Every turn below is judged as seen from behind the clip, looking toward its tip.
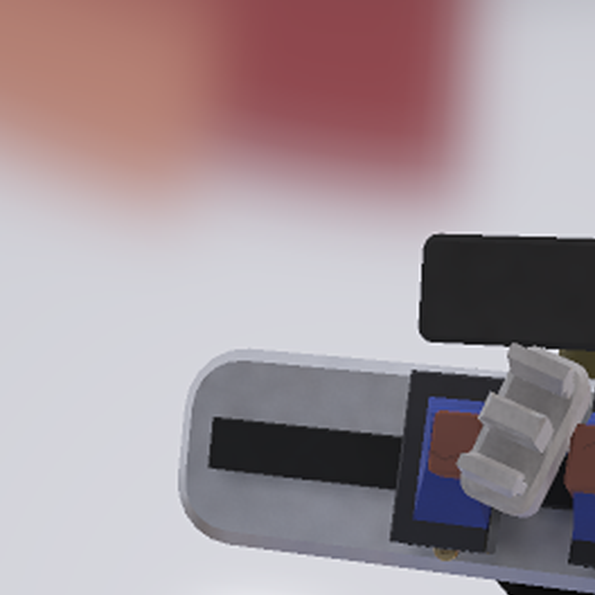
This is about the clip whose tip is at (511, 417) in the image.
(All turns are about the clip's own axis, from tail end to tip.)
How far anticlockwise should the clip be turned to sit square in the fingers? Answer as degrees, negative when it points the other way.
-17.8
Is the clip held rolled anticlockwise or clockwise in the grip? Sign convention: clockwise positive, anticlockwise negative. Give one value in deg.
-17.8
